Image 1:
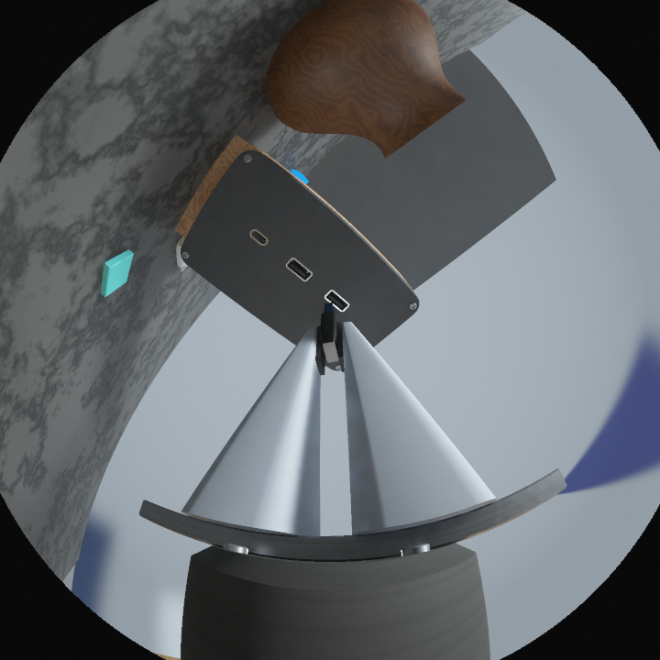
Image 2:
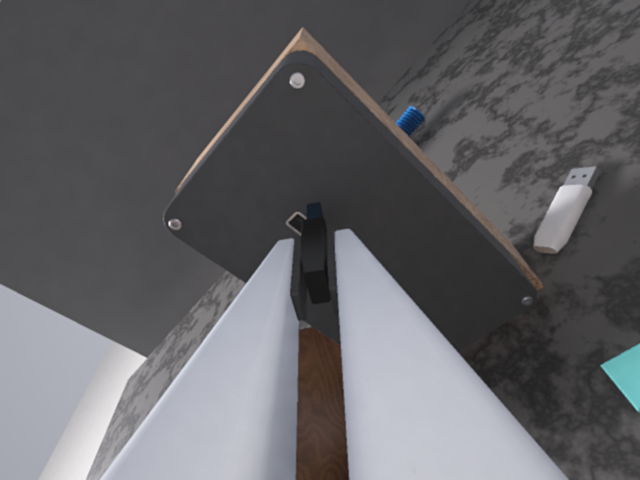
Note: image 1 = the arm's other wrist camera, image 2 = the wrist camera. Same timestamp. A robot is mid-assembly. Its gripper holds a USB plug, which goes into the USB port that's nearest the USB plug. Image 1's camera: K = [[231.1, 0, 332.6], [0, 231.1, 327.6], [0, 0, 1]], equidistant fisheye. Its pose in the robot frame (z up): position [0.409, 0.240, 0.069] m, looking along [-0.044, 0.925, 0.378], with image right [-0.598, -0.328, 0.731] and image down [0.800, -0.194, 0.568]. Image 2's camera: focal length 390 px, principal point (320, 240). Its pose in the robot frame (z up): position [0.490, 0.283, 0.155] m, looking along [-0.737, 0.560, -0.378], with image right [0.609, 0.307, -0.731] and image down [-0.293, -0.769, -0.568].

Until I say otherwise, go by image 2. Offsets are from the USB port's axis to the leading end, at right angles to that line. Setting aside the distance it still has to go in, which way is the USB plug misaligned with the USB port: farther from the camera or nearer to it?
Nearer

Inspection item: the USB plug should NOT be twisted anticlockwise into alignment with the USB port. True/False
False

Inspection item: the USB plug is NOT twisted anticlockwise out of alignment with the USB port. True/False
True

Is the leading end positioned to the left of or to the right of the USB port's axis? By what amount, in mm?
right, 3 mm

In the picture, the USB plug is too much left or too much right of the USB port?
Too much right
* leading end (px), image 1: (330, 312)
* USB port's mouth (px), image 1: (337, 301)
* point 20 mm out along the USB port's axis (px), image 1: (338, 319)
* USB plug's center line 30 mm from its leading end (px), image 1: (330, 345)
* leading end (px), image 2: (317, 218)
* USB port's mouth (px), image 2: (306, 229)
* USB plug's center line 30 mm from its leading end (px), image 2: (317, 275)
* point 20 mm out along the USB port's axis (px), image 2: (305, 264)
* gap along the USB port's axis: 2 mm
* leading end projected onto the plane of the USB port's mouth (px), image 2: (317, 214)
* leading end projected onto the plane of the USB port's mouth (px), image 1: (330, 310)

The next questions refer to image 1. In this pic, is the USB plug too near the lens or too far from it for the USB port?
Too far

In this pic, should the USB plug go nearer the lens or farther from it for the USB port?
Nearer
